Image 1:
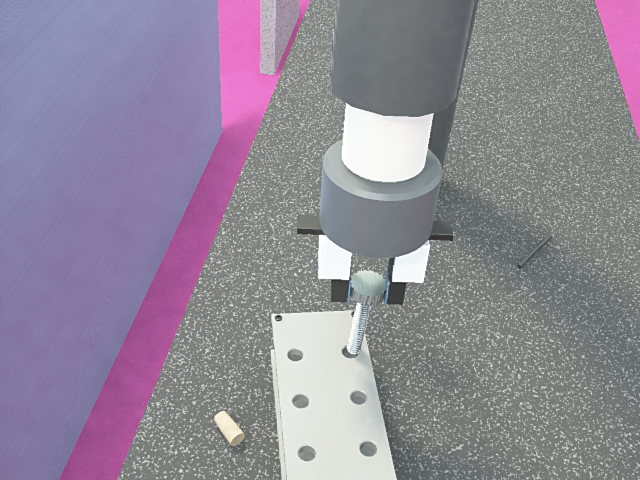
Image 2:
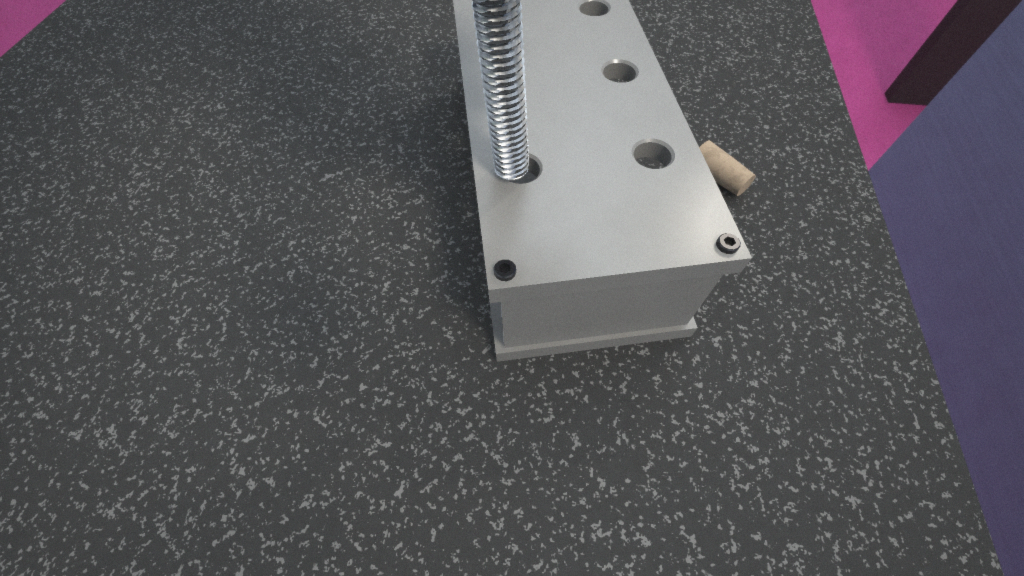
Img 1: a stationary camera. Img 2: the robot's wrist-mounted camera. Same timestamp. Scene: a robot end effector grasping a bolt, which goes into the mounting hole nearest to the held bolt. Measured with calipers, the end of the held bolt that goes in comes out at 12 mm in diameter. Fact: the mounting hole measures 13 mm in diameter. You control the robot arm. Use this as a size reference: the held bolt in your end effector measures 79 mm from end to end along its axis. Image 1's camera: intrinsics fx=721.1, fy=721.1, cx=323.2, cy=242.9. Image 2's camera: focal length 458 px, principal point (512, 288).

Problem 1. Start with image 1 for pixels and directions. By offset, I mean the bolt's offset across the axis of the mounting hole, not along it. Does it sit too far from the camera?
Yes.
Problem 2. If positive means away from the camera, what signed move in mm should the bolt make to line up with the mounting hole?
-2.2 mm
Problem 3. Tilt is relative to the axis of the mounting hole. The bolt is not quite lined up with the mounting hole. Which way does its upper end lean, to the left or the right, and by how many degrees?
To the right, 3°
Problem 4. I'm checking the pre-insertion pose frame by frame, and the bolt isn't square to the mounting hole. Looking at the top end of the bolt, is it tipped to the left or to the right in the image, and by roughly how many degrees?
To the right, about 3°
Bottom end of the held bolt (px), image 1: (353, 348)
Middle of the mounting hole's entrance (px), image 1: (350, 351)
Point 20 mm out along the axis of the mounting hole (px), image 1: (352, 335)
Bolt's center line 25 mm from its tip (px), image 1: (358, 329)
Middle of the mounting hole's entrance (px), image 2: (520, 167)
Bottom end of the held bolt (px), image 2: (511, 168)
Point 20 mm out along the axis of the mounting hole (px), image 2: (520, 118)
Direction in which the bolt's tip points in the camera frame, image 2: [0.07, 0.50, 0.86]
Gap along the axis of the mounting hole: 1.5 mm
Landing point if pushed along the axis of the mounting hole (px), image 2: (511, 171)
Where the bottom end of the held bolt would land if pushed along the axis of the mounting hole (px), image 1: (353, 350)
